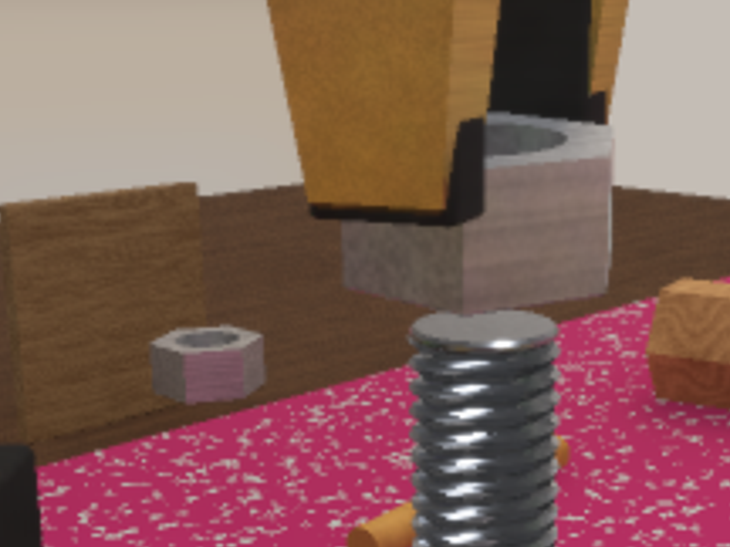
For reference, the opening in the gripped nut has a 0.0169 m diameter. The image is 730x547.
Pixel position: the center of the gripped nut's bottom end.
(482, 270)
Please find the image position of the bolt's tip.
(484, 324)
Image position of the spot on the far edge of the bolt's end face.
(484, 308)
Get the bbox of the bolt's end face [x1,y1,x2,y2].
[414, 308, 554, 342]
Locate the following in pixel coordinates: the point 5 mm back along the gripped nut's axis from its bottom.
(482, 223)
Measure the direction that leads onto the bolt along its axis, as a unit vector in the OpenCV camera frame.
[0.01, 0.97, 0.25]
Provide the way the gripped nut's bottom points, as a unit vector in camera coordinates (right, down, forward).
[0.01, 0.94, 0.34]
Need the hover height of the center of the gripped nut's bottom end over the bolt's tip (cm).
0.56
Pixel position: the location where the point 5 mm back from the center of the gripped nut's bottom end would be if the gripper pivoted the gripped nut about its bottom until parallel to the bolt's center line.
(482, 222)
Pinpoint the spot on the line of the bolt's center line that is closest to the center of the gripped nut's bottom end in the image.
(484, 271)
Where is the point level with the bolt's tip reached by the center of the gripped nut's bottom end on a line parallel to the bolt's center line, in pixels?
(482, 323)
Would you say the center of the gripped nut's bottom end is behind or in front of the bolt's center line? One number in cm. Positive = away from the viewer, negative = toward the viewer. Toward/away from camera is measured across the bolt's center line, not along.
0.04
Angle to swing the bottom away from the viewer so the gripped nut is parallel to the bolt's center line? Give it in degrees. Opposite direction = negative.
-5
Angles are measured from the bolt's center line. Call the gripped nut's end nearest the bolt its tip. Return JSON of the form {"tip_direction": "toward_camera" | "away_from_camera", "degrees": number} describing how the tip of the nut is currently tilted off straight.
{"tip_direction": "away_from_camera", "degrees": 5}
